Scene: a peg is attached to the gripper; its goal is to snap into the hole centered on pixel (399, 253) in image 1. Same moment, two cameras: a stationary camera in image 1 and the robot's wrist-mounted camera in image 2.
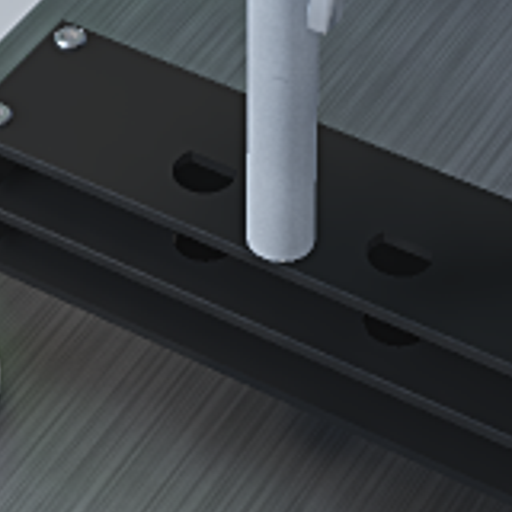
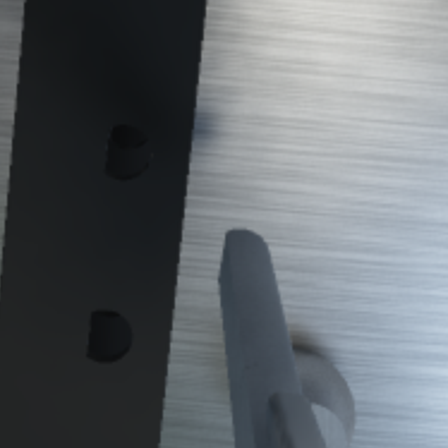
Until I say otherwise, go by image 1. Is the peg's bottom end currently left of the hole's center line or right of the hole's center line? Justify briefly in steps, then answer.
Tip at (280, 240), hole at (399, 253)
Gap along the axis ≈ 17.4 mm
Pushed straight in, it lands at (279, 312)
Its miss has a component of 118.4 px left
Scale that way ≈ 5.65 px/mm
Offset = 118.4 / 5.65 = 21.0 mm
Answer: left
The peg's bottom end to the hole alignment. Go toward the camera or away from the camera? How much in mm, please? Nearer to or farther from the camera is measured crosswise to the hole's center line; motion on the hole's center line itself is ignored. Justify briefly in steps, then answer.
Image 1: tip at (280, 240), hole at (399, 253)
Image 2: tip at (239, 256), hole at (123, 152)
Let g be the gap along the axis, d the offset away from image 1's camera, and s the offset to the right in image 1
s ≈ -21.0 mm
In image 1 it looks 0.6 mm out along the axis: 0.72 g + 0.69 d + 0.02 s = 0.6
In image 2 it looks 24.9 mm across the axis (right is positive): -0.87 d - 0.5 s = 24.9
Solving: g = 17.3 mm, d = -16.6 mm
Answer: 16.6 mm away
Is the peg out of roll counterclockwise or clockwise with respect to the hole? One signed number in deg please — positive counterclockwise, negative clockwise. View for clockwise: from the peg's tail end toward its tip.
-3
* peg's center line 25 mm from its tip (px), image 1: (282, 131)
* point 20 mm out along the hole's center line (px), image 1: (403, 170)
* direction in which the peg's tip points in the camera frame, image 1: [0.05, 0.85, 0.52]
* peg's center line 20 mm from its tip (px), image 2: (248, 316)
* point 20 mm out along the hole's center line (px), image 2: (116, 193)
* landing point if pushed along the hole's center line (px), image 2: (232, 215)
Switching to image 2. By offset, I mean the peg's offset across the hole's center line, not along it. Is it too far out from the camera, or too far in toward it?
Too far out from the camera, 13.9 mm.
